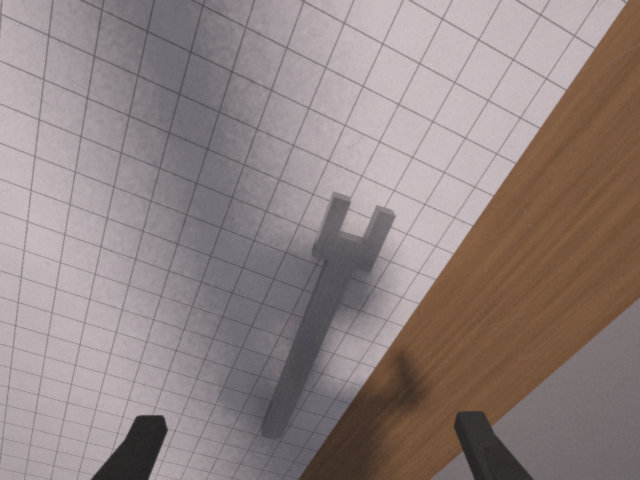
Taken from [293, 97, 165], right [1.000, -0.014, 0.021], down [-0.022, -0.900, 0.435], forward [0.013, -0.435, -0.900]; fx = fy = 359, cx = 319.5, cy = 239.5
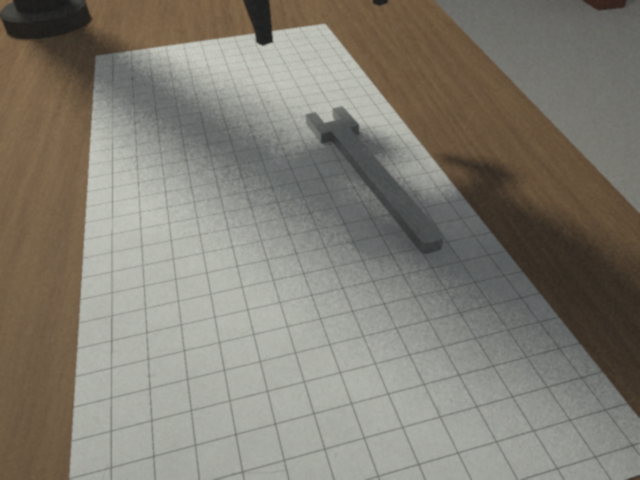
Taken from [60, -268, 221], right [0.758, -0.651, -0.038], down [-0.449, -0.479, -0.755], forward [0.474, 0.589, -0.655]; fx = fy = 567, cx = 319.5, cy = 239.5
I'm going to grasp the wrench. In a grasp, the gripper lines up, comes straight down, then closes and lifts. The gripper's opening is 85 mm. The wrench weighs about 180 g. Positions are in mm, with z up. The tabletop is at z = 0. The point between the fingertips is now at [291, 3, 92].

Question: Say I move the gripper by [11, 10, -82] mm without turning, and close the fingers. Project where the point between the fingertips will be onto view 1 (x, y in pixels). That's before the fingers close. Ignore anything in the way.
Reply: [334, 257]

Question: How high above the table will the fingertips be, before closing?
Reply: 10 mm

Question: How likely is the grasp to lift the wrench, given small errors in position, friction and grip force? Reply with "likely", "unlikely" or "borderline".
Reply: unlikely
